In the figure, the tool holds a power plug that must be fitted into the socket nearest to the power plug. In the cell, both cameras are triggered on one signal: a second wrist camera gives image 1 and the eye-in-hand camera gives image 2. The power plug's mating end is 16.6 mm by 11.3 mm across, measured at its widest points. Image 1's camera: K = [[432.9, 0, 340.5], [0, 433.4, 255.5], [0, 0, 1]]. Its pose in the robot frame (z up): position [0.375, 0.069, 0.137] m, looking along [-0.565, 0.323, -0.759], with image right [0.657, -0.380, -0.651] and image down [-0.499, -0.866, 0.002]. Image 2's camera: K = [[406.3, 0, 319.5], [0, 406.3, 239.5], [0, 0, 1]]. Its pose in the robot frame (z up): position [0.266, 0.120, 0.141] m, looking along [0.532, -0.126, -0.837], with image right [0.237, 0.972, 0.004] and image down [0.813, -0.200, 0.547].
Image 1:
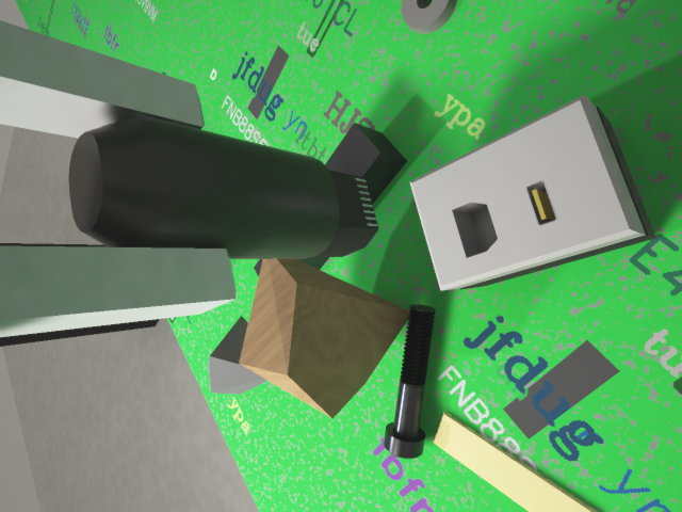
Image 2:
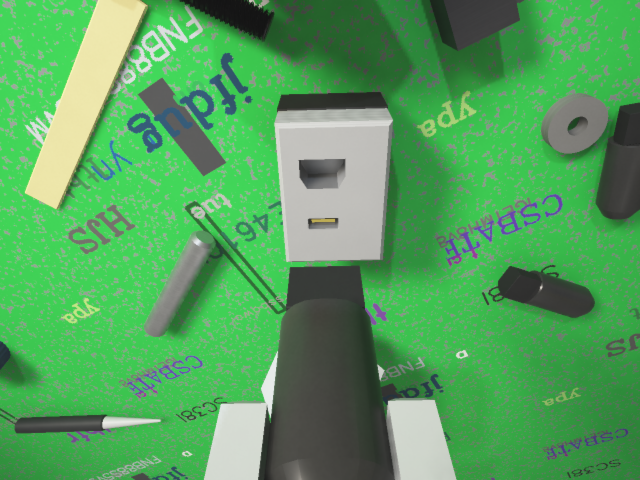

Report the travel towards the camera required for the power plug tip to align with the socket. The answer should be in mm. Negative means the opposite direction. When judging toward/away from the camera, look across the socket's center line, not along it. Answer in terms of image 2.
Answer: 0

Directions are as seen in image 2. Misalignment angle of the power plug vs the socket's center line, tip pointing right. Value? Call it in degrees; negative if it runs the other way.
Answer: 0

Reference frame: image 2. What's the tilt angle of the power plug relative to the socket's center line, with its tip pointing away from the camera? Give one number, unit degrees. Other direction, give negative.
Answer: 0

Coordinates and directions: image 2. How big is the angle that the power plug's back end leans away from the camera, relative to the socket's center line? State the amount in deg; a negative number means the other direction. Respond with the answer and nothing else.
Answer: 0
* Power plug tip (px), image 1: (353, 213)
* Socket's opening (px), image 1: (475, 227)
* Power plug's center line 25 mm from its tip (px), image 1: (263, 202)
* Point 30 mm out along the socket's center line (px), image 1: (430, 222)
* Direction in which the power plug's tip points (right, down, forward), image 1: [0.65, 0.00, 0.76]
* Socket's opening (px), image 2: (322, 174)
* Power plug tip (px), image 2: (325, 284)
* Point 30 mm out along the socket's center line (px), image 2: (323, 213)
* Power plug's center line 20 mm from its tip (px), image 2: (326, 346)
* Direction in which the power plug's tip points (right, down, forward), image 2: [0.00, -0.55, 0.84]
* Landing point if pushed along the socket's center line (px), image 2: (322, 174)
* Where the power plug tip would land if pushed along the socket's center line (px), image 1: (475, 227)
